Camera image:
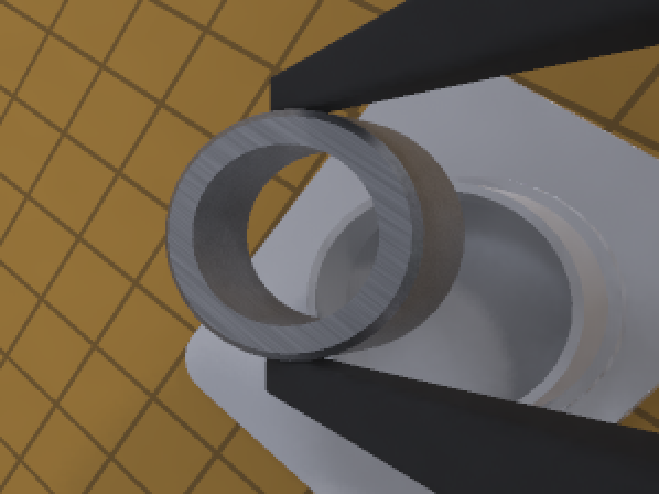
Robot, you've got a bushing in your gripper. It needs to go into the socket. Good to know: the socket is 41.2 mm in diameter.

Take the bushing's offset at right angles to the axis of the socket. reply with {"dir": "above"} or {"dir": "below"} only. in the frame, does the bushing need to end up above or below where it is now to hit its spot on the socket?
{"dir": "below"}
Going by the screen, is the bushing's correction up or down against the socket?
The correction is down on the screen.
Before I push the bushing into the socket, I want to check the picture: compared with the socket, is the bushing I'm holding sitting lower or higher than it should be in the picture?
higher
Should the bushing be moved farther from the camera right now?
No
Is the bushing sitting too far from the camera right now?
Yes
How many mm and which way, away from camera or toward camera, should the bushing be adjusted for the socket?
6.0 mm toward the camera.
